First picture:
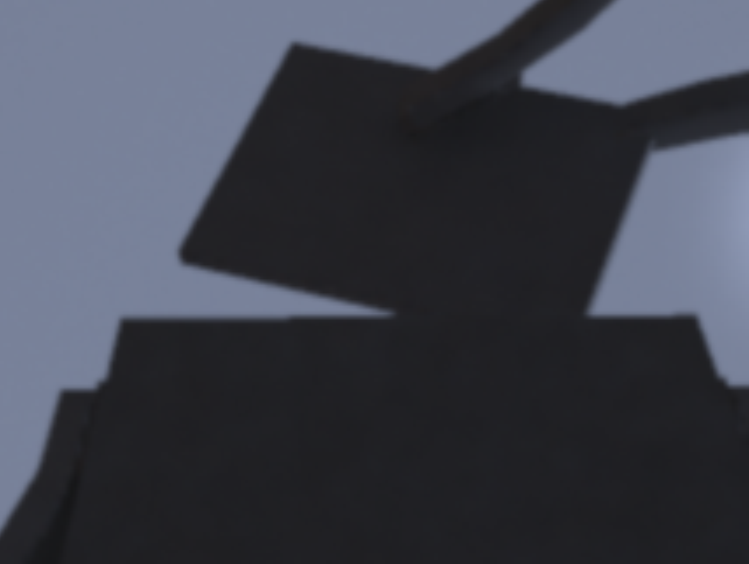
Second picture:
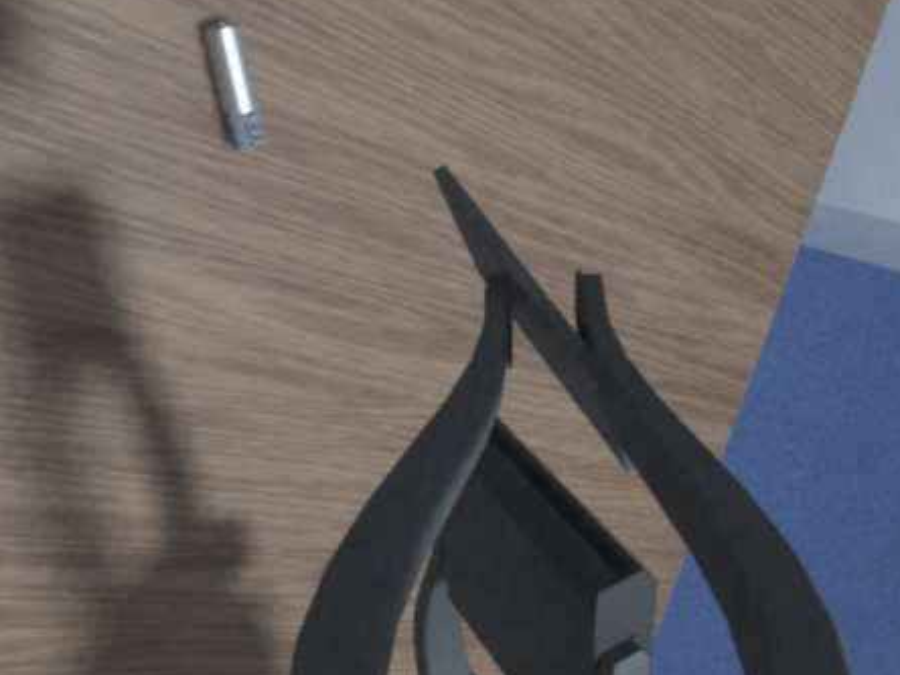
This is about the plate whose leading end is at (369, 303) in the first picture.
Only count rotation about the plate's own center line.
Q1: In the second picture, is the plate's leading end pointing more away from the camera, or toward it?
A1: Away
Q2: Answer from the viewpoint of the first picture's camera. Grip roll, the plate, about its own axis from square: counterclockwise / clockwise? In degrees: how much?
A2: 32° clockwise
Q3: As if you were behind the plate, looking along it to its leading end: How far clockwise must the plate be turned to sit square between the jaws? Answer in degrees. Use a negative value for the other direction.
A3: 32
